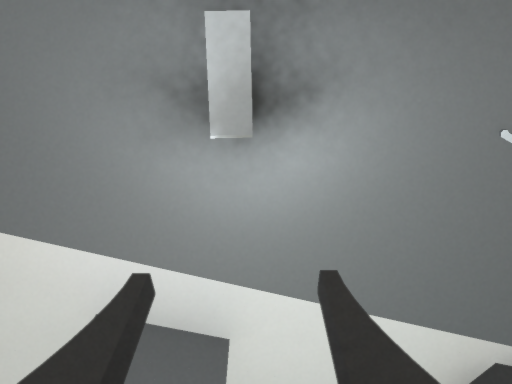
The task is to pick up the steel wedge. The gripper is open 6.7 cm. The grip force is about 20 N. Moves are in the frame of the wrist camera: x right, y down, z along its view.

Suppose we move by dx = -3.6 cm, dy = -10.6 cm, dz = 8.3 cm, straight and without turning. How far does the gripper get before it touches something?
All the way

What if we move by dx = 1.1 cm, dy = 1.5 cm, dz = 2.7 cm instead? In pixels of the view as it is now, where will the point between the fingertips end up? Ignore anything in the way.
(261, 295)
